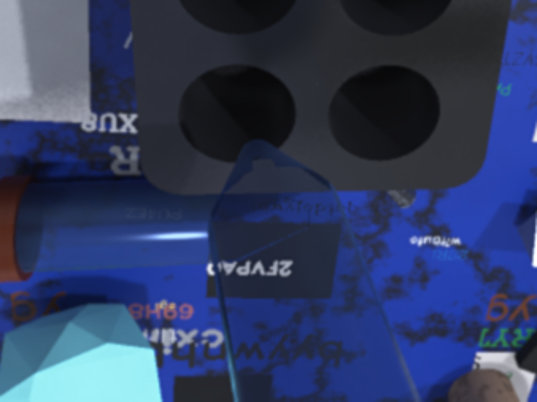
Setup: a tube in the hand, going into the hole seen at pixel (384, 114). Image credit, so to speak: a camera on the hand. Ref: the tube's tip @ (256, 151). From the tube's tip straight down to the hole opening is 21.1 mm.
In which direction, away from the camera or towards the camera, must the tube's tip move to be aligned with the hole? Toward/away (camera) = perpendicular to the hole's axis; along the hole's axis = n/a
Away
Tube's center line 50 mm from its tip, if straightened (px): (253, 334)
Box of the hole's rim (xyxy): [328, 65, 440, 160]

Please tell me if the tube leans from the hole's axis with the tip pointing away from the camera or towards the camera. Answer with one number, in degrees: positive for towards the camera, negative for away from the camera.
2

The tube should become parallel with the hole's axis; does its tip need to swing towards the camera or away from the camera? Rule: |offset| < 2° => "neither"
neither
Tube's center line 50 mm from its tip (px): (305, 328)
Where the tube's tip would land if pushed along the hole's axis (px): (256, 100)
